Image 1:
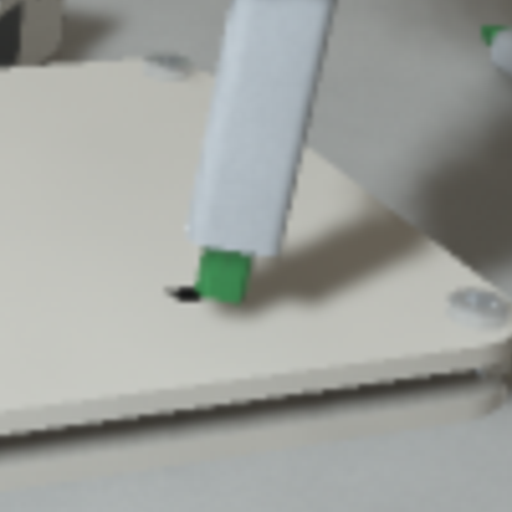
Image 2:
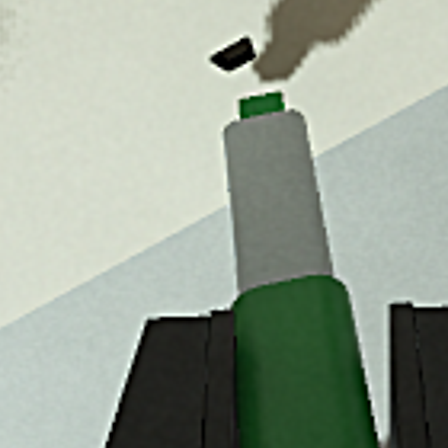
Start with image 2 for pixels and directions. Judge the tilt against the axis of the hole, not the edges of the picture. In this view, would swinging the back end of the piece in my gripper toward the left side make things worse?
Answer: No
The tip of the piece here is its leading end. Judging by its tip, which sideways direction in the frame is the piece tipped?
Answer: Left
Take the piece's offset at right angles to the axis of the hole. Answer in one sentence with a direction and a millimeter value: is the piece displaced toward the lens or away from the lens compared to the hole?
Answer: It is displaced 4.6 mm away from the lens.
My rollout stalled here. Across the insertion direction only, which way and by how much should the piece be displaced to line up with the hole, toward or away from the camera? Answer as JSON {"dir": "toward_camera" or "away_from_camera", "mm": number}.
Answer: {"dir": "toward_camera", "mm": 4.6}
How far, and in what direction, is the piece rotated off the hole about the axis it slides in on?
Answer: 24 degrees clockwise
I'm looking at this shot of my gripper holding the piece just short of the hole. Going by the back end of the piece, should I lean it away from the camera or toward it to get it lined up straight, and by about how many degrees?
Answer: Away from the camera, 4°
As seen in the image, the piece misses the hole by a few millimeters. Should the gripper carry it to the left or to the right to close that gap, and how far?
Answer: To the left, 2.8 mm
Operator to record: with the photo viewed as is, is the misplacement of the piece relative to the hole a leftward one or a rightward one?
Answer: Rightward
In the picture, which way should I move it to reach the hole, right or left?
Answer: left
